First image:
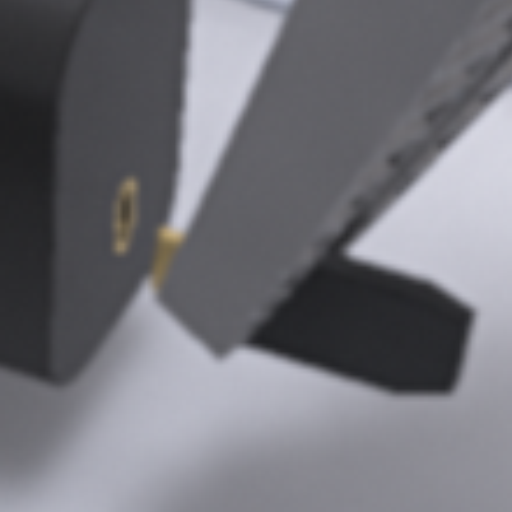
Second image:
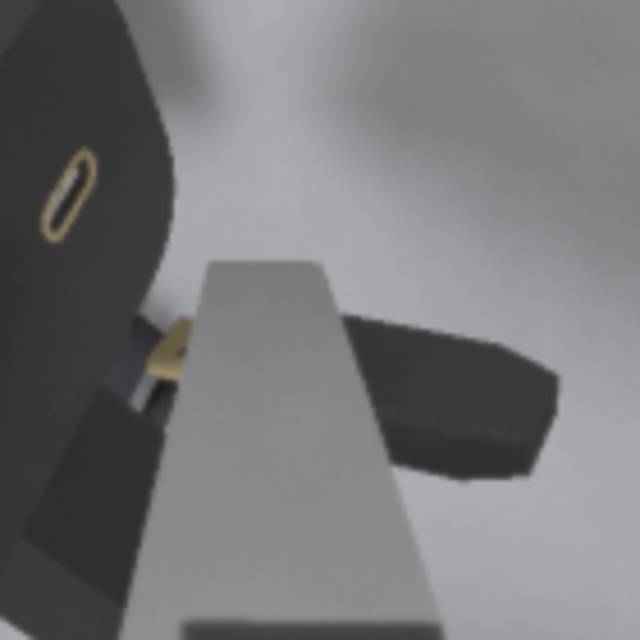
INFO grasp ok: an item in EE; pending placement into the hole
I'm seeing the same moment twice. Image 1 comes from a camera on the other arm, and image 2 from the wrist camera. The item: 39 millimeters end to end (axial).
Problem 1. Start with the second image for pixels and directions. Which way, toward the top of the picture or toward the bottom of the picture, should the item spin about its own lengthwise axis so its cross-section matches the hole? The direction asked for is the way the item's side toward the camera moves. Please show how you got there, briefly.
Across its tip, its midline runs from (163, 335) to (166, 354)
Matched to the hole, that would run from (161, 337) to (168, 352)
So it's rolled about 16° toward the top of the picture
Final answer: down
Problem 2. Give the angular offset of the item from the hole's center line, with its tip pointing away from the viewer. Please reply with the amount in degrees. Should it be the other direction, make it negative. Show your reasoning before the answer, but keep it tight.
Tip at (164, 344)
30 mm back along its center line: (450, 405)
If it were straight, that would be at (450, 405)
The difference has a component of 0.0 px away from the viewer
At about 2.76 px/mm, that's 0.0 / 2.76 = 0.0 mm
Its tail end leans asin(0.0 / 30) = 0° that way
Final answer: 0
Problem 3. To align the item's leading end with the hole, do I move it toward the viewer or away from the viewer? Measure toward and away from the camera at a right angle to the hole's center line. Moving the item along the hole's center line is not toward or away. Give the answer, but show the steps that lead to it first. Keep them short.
The second image: tip at (164, 344), hole at (69, 195)
The first image: tip at (156, 257), hole at (124, 216)
Let g be the gap along the axis, d the offset away from the second image's camera, and s the offset downward in the second image
s ≈ 12.9 mm
In the second image it looks 11.8 mm out along the axis: 0.86 g + 0.51 d - 0.03 s = 11.8
In the first image it looks 3.6 mm across the axis (down is positive): 0.96 d - 0.26 s = 3.6
Solving: g = 9.9 mm, d = 7.2 mm
Final answer: toward
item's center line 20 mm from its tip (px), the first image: (311, 306)
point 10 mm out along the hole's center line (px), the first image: (196, 239)
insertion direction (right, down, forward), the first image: [-0.92, -0.27, 0.27]
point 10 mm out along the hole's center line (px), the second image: (158, 209)
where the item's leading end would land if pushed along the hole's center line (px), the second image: (81, 327)
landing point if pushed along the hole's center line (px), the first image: (83, 234)
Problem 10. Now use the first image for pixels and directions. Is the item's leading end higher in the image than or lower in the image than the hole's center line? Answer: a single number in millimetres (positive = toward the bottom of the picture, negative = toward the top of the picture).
3.7
